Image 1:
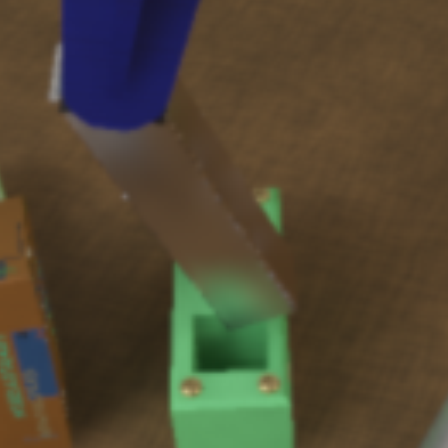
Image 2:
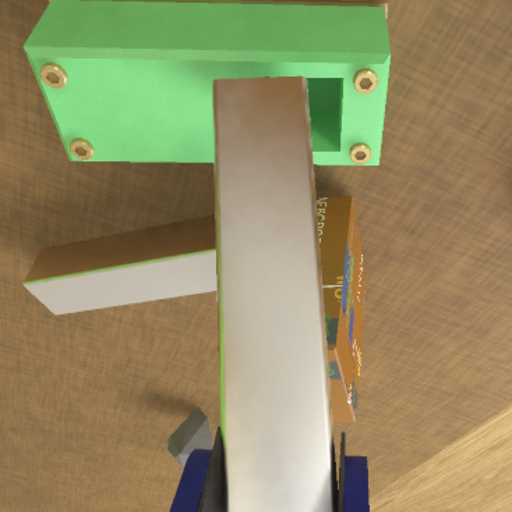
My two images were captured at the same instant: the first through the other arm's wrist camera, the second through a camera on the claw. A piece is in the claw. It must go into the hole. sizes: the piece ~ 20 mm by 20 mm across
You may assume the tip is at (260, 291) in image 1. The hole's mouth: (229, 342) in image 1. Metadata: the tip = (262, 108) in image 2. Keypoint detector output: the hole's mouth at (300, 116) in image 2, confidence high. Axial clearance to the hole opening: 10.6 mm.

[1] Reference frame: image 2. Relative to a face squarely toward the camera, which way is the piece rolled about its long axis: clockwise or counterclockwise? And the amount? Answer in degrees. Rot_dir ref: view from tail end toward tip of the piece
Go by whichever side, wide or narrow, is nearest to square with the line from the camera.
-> counterclockwise, 3 deg
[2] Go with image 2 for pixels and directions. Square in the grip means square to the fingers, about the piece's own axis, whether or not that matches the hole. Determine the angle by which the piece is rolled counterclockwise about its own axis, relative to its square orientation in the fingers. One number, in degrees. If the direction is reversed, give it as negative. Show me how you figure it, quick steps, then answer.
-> Across its tip, its midline runs from (218, 109) to (307, 106)
Square in the fingers, that would run from (218, 110) to (307, 105)
So it's rolled about 2° clockwise
Answer: -2
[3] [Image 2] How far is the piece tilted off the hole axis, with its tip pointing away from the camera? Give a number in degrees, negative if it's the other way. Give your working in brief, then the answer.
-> If it were straight, the piece would be seen about 33° from end-on
It's seen about 54° from end-on
Its tail end leans 54 - 33 = 21° farther from the camera, so its tip points closer to the camera
Answer: -21
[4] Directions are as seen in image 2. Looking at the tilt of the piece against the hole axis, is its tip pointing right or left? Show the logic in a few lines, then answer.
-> Tip at (262, 108)
50 mm back along its center line: (273, 321)
If it were straight, that would be at (244, 272)
The difference has a component of 31.5 px right
At about 5.38 px/mm, that's 31.5 / 5.38 = 5.9 mm
Its tail end leans asin(5.9 / 50) = 7° that way, so its tip points left
Answer: left
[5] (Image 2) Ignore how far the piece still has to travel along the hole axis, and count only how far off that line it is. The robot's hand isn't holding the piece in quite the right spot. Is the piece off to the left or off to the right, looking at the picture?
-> It's off to the left.
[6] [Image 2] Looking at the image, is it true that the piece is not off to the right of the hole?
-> Yes
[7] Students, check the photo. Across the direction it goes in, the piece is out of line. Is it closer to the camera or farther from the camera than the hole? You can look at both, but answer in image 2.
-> Closer
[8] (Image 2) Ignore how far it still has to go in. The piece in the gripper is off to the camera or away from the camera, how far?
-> To the camera, 7.8 mm.
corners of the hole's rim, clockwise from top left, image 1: (192, 315), (266, 311), (269, 370), (191, 373)
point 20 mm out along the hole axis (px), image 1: (225, 290)
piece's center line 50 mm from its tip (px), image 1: (175, 171)
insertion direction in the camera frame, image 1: [0.01, 0.61, 0.79]
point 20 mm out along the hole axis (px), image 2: (298, 167)
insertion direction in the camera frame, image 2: [-0.01, -0.80, 0.59]
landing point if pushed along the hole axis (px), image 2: (265, 82)
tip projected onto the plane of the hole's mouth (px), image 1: (261, 317)
